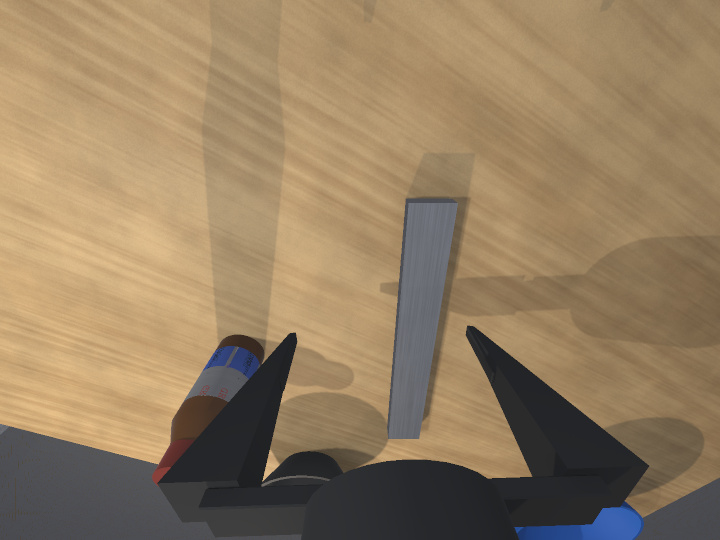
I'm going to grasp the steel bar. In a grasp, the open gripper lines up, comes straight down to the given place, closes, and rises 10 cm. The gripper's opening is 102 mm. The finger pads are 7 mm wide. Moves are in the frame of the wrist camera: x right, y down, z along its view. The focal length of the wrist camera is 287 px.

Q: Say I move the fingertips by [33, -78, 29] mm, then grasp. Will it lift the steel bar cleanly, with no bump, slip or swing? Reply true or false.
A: false

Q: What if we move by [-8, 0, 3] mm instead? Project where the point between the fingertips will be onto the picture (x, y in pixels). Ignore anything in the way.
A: [367, 332]

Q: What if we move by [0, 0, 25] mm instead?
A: [378, 325]

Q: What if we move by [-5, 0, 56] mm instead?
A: [370, 317]

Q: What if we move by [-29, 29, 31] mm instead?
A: [336, 363]
